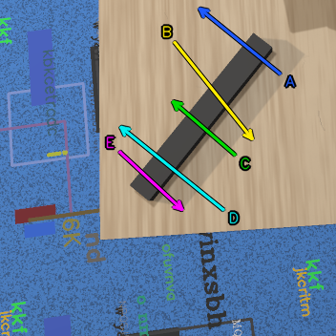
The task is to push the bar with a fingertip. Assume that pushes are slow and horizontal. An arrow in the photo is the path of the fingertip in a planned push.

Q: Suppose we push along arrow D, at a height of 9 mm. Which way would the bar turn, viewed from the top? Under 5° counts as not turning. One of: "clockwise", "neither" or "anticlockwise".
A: clockwise
